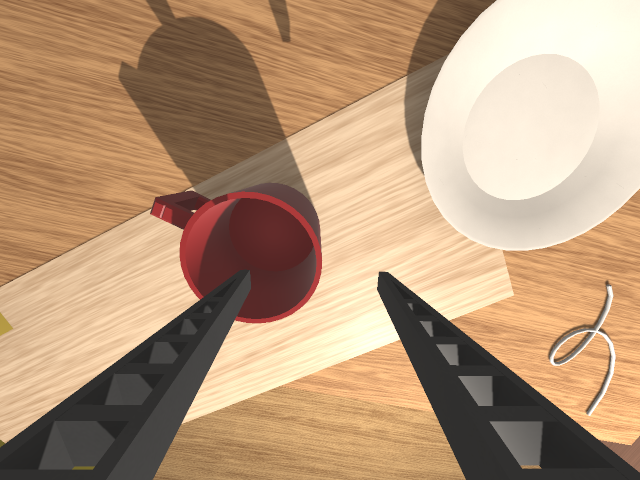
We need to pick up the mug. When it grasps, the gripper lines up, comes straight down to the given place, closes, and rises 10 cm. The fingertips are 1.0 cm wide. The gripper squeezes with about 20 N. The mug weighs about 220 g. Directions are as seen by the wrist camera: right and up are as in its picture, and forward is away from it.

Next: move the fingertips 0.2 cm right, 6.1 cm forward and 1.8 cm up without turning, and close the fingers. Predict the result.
It's held firmly, and lifts cleanly.

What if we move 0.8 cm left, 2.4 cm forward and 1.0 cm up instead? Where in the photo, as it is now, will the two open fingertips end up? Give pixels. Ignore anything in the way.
[248, 256] and [355, 257]

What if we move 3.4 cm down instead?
[250, 345] and [377, 346]

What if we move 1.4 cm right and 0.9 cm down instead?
[278, 296] and [405, 298]

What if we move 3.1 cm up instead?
[250, 218] and [377, 220]
